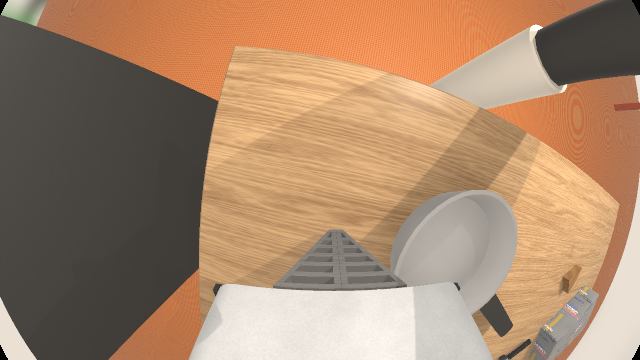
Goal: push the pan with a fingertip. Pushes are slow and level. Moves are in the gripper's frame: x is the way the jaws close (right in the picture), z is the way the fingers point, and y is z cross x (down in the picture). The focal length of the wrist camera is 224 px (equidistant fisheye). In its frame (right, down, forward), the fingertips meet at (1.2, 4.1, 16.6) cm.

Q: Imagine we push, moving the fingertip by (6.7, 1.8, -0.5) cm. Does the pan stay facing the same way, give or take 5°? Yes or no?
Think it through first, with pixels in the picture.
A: The push goes from (335, 234) to (414, 254).
In the picture, it goes mostly right.
The center of mass is at (456, 261).
The push's line passes through the center of mass.
Pushing right, through the center of mass, slides it with almost no turn.
Answer: Yes

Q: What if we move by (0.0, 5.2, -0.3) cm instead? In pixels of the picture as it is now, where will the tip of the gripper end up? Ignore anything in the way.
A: (332, 283)

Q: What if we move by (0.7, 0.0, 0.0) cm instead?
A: (345, 234)

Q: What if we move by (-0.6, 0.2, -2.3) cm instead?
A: (327, 257)

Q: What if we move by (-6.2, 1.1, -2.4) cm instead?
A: (248, 262)

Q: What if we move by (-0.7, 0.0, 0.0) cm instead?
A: (326, 234)
